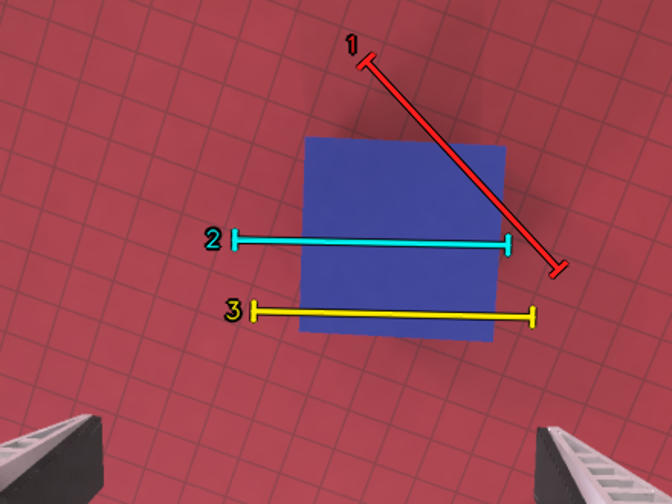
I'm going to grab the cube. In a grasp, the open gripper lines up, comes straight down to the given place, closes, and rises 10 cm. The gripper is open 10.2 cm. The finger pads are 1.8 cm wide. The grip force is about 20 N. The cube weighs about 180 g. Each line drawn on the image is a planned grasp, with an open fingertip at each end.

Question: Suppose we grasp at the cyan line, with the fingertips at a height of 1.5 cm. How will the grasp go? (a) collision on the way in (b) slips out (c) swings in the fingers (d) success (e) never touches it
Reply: d
